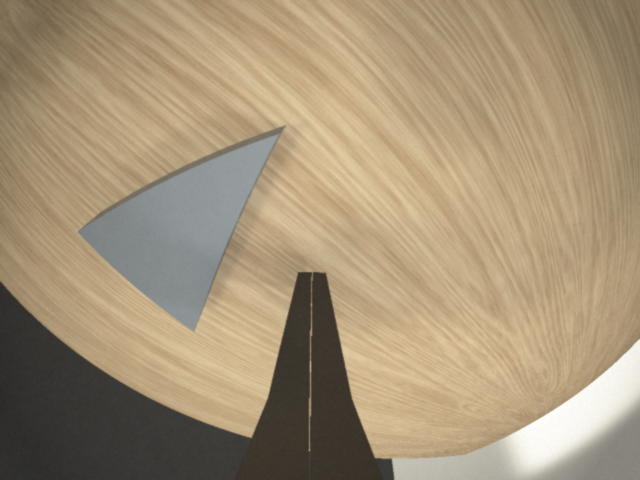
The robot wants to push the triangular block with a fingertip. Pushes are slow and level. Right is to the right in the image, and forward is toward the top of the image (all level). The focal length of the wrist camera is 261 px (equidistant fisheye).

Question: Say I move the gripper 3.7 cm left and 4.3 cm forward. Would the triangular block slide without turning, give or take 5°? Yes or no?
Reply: No
